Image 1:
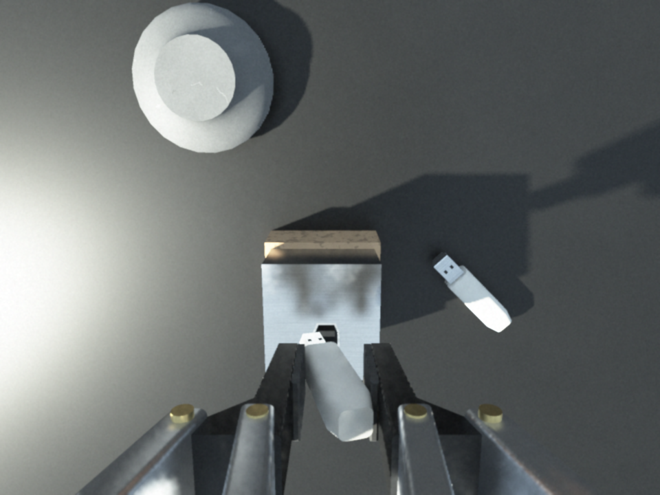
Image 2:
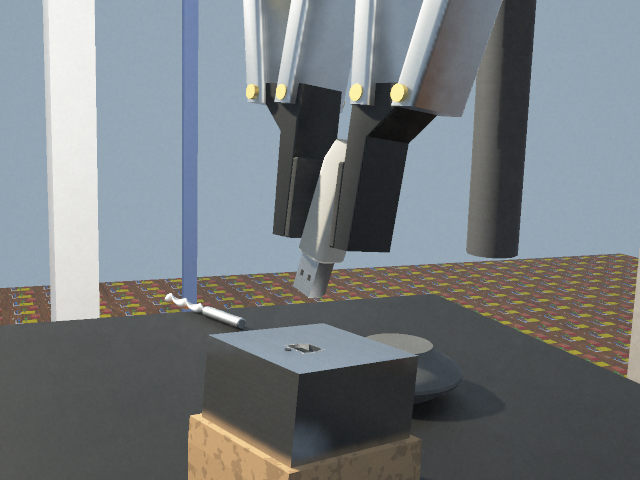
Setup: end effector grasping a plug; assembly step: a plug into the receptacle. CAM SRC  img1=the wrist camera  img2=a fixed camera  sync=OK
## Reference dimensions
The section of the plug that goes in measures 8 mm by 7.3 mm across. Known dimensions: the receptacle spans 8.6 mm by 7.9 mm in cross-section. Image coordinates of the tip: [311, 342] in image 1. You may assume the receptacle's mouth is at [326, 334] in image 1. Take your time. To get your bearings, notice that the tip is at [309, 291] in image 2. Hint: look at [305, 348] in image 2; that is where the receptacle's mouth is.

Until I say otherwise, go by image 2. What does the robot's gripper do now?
Tilt the plug's back end 11° to the left and 12° further from the camera, pivoting on its tip. Shift the plug 6.4 mm nearer to the camera. Then push it straight in.
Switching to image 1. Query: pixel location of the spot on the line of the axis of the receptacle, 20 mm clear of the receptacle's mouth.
[325, 360]
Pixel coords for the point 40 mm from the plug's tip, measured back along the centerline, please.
[347, 408]
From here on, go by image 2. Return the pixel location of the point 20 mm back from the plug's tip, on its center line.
[328, 230]
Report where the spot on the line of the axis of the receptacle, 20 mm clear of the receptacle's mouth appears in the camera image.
[311, 281]
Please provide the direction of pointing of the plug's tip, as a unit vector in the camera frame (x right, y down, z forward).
[-0.27, 0.91, 0.30]
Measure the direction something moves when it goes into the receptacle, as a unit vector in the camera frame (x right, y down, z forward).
[-0.09, 0.99, 0.11]
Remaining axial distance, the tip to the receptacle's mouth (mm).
15.6 mm
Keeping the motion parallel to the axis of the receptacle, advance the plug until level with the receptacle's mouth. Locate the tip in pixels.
[305, 342]
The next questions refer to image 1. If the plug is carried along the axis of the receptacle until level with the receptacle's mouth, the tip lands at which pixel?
[312, 324]
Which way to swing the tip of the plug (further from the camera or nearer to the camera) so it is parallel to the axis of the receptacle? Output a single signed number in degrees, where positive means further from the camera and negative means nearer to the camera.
-1
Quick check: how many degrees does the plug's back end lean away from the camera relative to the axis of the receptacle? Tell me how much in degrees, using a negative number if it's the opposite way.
-1
